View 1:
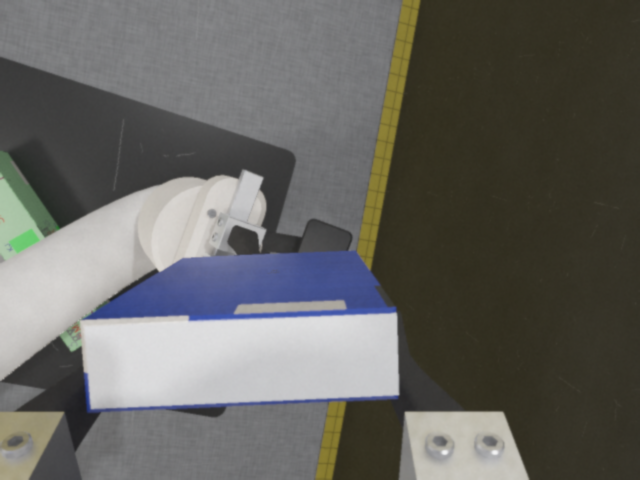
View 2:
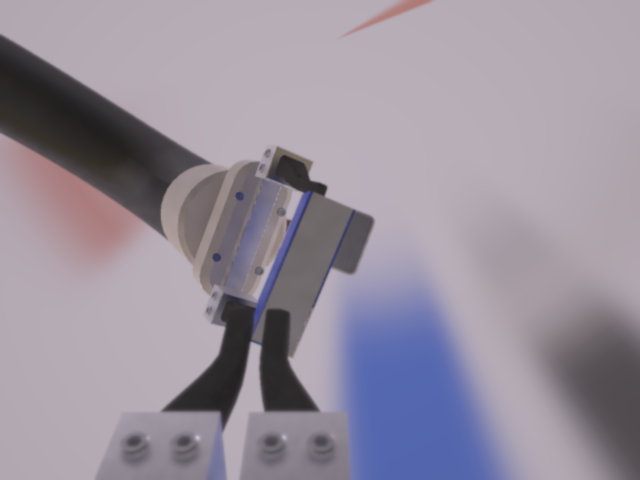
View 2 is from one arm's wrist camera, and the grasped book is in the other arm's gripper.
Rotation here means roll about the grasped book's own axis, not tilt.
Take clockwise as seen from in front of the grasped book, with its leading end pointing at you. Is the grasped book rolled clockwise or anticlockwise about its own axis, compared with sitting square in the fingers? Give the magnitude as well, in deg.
Clockwise, 2°
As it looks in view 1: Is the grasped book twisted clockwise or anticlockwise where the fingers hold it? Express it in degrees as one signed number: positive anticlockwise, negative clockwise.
2
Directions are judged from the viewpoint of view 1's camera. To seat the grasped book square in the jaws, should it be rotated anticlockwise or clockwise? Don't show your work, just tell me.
Clockwise
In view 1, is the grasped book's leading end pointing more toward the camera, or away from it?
Away
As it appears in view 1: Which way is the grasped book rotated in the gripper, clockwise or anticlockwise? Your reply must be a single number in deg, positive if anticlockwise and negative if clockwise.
2
